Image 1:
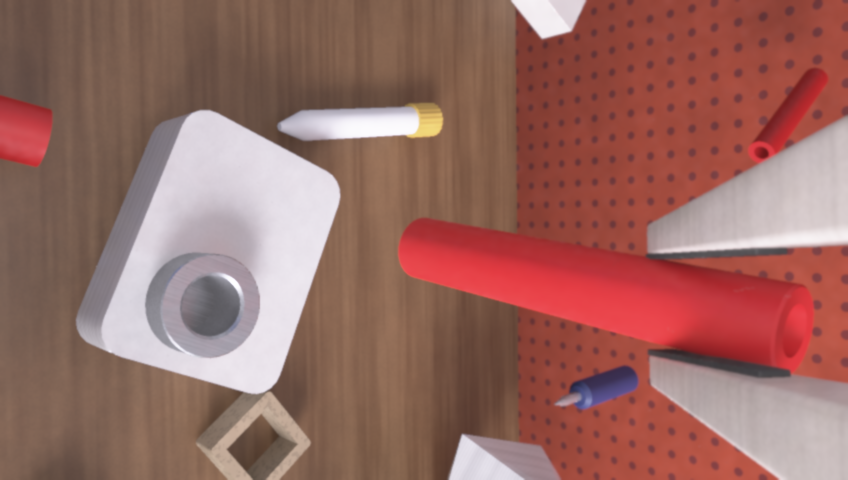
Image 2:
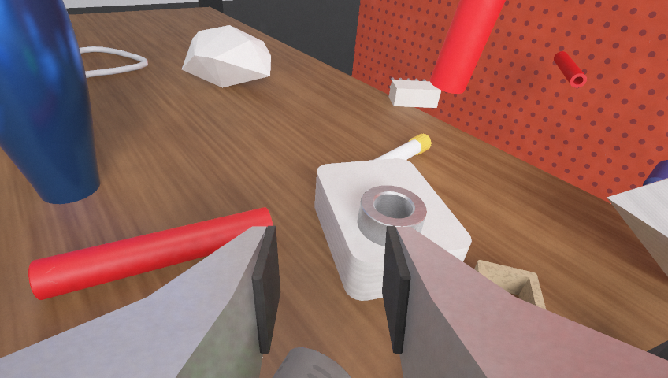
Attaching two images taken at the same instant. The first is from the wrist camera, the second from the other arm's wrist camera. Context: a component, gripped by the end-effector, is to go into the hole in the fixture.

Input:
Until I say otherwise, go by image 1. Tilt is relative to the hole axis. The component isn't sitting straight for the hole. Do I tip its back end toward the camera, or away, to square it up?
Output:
Toward
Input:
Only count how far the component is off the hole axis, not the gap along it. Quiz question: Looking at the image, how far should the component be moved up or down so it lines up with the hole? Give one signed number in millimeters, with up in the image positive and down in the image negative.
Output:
-21.3 mm
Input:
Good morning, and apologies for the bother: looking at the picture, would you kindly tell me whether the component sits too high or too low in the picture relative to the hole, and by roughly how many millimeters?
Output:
Too high, by 21.3 mm
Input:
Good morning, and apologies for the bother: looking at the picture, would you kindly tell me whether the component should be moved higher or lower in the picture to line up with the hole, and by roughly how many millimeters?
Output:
Lower, by 21.3 mm
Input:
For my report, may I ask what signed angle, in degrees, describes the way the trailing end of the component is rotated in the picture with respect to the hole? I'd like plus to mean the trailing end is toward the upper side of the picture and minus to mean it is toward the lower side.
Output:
-7°
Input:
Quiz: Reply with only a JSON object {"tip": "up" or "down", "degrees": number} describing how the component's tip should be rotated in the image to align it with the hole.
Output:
{"tip": "down", "degrees": 7}
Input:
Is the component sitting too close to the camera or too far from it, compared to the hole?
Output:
Too far
